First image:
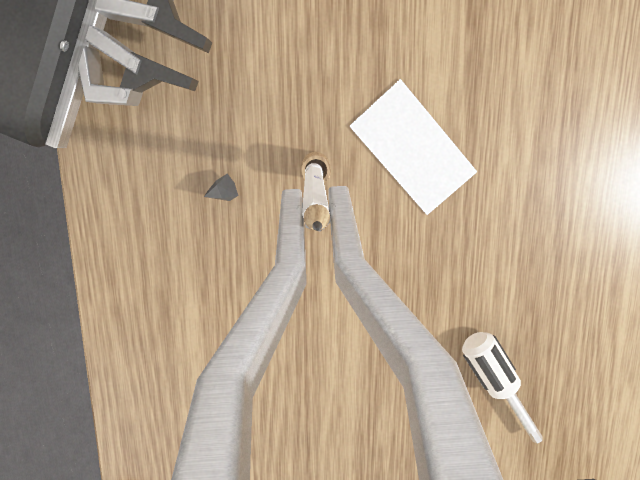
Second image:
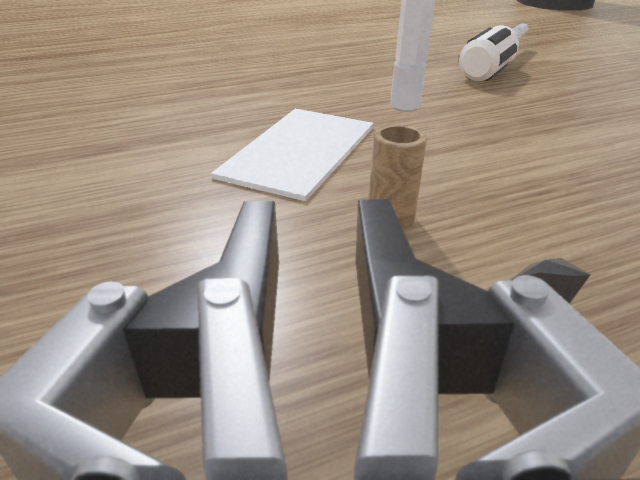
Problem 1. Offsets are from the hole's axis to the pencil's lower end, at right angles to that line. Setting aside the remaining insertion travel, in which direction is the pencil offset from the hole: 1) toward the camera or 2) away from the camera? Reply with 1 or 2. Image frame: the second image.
1
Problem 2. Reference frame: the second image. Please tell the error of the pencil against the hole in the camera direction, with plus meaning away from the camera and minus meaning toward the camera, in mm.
-1.3 mm
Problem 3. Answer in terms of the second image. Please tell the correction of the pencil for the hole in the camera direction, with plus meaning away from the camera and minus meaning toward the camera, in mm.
+1.3 mm
